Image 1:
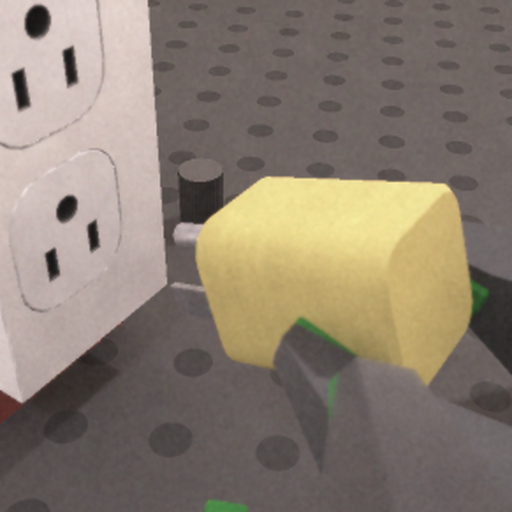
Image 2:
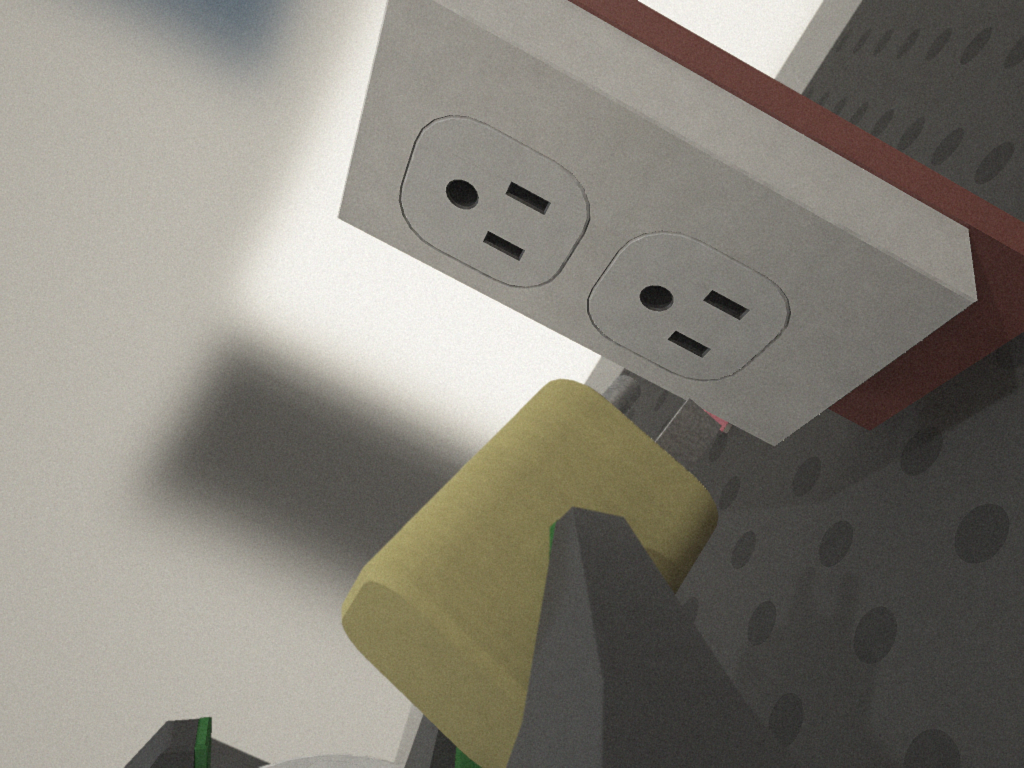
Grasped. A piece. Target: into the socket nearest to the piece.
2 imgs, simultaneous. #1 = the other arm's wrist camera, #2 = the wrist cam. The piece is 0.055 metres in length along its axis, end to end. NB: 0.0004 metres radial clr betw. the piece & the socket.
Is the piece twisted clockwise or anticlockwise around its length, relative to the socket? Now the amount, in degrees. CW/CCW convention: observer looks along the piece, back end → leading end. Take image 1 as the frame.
0°
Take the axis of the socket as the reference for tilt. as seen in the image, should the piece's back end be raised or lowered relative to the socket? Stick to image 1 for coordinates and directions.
it should be lowered.
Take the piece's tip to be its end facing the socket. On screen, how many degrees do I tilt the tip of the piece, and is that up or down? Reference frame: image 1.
12°, up
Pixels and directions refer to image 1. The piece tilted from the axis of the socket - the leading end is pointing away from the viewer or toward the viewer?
Away
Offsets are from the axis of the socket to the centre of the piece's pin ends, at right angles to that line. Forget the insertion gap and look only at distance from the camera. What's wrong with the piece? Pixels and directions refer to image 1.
Too far from the camera.
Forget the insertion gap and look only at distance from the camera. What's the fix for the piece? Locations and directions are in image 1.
Move it toward the camera.
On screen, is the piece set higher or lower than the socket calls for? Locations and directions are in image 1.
higher
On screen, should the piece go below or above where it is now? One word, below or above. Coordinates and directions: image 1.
below
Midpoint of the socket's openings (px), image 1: (70, 231)
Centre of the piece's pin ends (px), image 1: (188, 259)
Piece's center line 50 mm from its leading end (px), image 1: (407, 288)
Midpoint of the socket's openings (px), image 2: (683, 312)
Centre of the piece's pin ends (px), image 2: (657, 410)
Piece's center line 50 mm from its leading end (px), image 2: (463, 653)
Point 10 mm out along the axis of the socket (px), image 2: (674, 349)
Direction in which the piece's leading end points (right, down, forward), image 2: [0.58, -0.56, 0.60]
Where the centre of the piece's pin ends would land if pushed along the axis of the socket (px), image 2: (686, 292)
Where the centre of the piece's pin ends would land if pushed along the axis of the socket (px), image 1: (84, 213)
